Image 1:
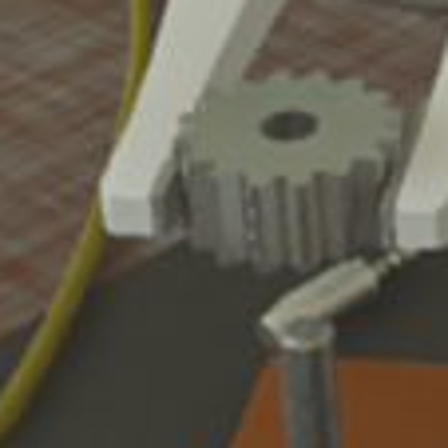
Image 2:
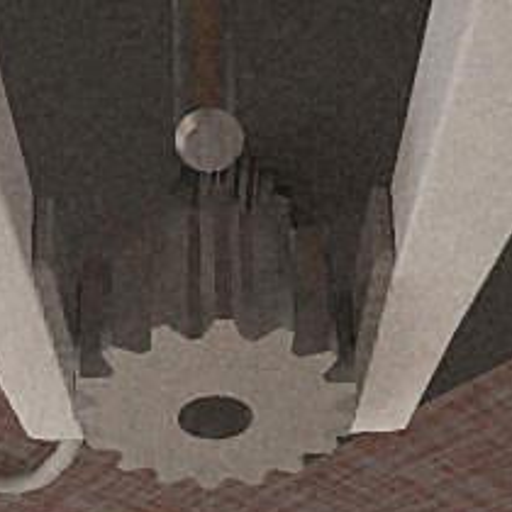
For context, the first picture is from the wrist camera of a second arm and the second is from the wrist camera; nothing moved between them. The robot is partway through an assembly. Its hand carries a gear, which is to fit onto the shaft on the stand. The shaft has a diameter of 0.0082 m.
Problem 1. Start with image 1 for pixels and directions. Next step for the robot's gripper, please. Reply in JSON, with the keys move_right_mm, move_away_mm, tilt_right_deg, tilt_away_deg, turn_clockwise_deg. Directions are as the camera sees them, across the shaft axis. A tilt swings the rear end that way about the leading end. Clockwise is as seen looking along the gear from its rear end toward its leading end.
{"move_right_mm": -0.1, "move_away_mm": 0.0, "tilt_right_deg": 0, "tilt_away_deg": 0, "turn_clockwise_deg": 0}
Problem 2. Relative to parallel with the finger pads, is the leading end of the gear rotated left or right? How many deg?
0°
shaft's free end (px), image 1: (305, 327)
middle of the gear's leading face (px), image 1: (296, 211)
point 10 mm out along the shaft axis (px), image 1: (301, 273)
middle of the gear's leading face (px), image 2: (213, 302)
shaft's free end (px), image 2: (209, 148)
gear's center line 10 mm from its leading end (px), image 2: (214, 381)
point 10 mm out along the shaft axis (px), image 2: (210, 219)
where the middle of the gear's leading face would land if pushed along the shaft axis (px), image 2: (209, 148)
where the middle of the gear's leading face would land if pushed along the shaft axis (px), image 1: (305, 327)
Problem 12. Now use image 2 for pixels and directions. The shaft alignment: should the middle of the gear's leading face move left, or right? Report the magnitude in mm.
0.1 mm left
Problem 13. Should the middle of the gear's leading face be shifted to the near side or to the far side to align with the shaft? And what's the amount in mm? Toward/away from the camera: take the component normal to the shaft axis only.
0.0 mm
